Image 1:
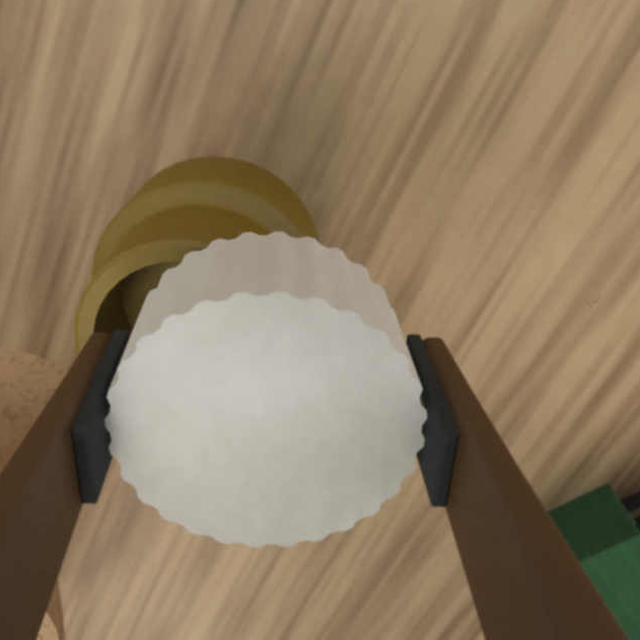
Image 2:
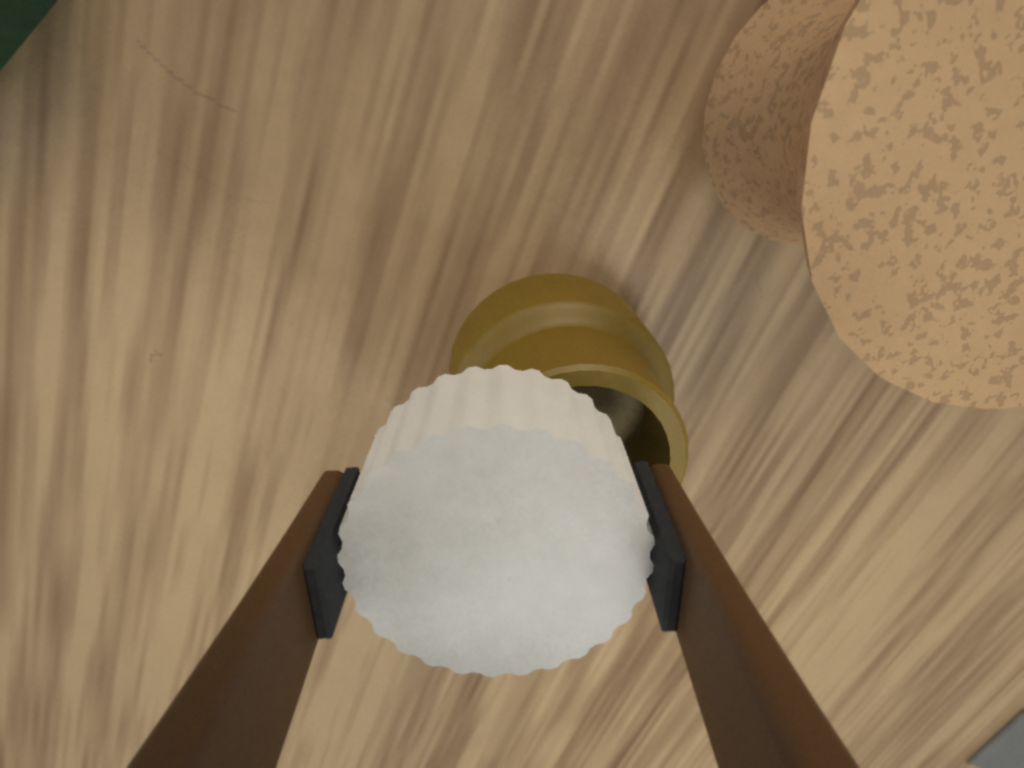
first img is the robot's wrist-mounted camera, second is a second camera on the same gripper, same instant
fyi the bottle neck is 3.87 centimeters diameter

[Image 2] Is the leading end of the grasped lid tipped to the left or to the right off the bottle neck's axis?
right
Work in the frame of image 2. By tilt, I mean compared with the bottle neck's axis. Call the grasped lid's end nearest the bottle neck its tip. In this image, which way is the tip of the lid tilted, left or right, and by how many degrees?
Right, 3 degrees
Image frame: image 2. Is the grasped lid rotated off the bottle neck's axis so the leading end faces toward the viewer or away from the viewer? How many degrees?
away, 2°
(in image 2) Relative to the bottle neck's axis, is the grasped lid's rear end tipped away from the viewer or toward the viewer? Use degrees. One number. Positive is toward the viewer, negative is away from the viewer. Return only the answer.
2
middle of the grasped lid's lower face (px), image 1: (267, 353)
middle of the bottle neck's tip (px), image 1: (185, 346)
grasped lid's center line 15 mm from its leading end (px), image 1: (266, 412)
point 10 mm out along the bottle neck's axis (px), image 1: (173, 380)
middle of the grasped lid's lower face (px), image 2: (498, 485)
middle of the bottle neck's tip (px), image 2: (579, 468)
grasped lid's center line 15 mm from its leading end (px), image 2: (497, 543)
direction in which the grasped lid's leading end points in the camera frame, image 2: [-0.01, -0.41, 0.91]
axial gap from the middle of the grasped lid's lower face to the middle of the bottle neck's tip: 2 mm
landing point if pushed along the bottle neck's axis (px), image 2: (497, 477)
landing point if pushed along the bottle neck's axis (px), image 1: (268, 345)
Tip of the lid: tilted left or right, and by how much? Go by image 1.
Left by 4°
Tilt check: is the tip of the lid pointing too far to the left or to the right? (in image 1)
left
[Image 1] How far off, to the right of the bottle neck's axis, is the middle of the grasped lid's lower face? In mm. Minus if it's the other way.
14
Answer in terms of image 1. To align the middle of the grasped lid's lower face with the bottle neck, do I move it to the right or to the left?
left
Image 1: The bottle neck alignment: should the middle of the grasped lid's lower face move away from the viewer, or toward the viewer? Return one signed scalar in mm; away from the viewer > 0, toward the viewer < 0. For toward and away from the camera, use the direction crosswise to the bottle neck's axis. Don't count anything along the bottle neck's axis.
4
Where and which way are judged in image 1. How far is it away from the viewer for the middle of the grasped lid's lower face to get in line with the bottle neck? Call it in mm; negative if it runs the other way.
4
